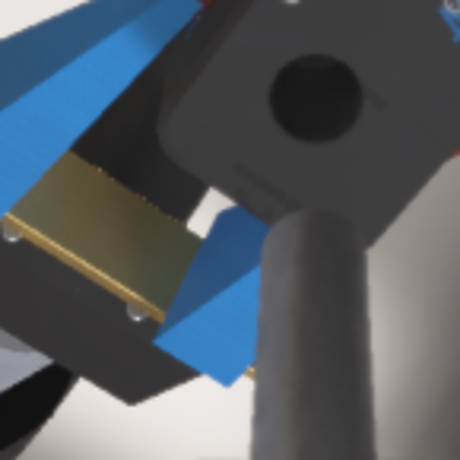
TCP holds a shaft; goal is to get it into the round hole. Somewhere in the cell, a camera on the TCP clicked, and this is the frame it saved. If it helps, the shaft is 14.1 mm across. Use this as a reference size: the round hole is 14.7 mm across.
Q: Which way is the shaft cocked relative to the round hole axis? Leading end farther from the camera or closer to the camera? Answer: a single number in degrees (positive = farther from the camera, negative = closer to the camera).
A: 0.1
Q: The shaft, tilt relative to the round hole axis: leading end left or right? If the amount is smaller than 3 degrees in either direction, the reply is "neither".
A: neither
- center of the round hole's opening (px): (315, 99)
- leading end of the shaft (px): (314, 256)
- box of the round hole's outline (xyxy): [269, 55, 362, 142]
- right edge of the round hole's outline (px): (362, 99)
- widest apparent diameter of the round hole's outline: 93 px
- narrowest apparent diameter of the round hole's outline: 87 px
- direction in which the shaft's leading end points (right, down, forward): [0.01, -0.59, 0.81]
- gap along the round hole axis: 52.8 mm
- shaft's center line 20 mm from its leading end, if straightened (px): (313, 333)
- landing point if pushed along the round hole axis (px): (315, 98)
